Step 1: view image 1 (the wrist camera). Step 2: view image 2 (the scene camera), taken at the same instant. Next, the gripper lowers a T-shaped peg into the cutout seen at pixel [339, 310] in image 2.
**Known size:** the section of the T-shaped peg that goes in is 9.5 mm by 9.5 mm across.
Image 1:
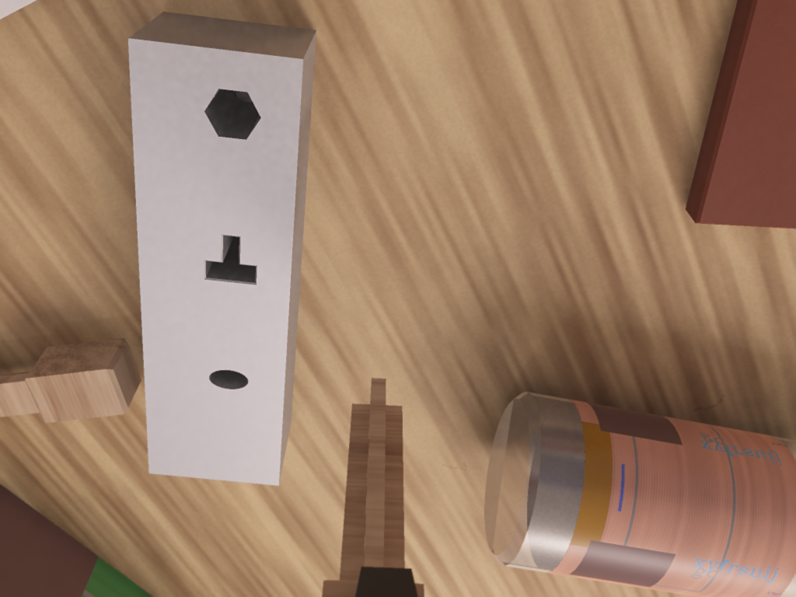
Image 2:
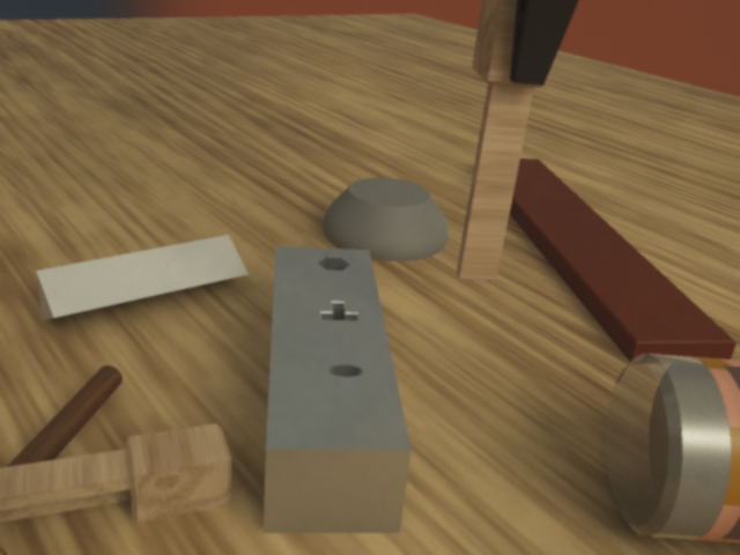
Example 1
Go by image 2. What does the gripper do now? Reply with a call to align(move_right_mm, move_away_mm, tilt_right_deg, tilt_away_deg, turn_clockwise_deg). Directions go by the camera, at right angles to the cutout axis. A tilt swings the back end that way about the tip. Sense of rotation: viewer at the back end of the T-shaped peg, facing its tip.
align(-33.9, 8.9, -1, 0, 3)
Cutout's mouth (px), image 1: (230, 259)
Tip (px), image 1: (377, 397)
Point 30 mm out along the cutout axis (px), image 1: (196, 341)
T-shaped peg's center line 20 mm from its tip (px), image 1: (375, 470)
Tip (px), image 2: (472, 272)
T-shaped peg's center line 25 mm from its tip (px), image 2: (489, 178)
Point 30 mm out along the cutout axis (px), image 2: (346, 210)
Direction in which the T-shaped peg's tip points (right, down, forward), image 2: [-0.10, 0.89, 0.44]
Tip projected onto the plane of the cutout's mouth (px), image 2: (461, 342)
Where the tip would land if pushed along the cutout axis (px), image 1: (380, 338)
